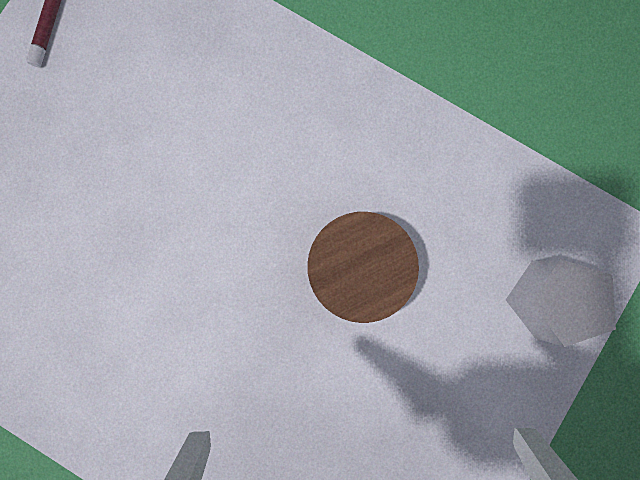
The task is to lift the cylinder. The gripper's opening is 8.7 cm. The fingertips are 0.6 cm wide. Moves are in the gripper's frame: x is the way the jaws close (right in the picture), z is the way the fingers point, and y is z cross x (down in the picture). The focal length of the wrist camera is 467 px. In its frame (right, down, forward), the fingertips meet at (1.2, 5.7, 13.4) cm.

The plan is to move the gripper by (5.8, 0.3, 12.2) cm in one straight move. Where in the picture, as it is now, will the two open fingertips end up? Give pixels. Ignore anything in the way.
(369, 288) and (531, 286)

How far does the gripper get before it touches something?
About 11.1 cm

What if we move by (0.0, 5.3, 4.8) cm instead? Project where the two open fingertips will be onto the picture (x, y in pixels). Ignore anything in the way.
(246, 469) and (456, 467)

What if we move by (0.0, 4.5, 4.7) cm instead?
(245, 454) and (457, 452)

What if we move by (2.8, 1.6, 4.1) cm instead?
(310, 400) and (540, 398)

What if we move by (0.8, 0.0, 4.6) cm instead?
(258, 357) and (487, 354)

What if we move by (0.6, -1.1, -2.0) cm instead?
(210, 457) and (575, 454)

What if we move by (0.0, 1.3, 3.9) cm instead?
(236, 399) and (469, 396)
